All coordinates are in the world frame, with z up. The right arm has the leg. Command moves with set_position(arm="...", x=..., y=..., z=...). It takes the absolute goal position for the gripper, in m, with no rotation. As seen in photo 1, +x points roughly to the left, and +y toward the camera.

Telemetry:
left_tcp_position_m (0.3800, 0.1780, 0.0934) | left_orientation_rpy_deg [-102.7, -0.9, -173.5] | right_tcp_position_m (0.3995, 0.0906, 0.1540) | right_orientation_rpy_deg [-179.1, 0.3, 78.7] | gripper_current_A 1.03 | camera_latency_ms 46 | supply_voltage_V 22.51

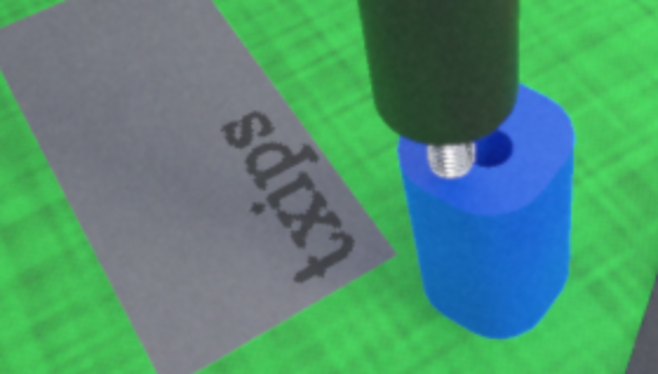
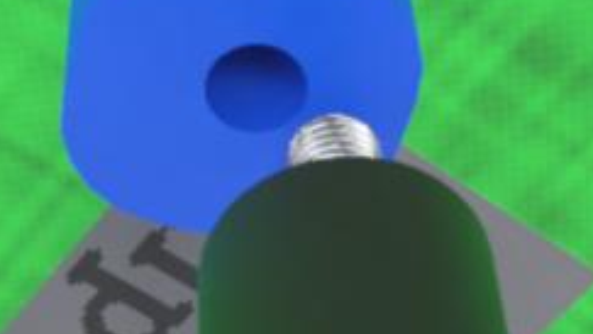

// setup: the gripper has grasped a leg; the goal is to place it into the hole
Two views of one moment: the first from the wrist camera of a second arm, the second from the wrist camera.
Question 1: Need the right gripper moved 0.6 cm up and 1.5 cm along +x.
set_position(arm="right", x=0.4145, y=0.0906, z=0.1600)
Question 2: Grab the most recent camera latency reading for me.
46 ms
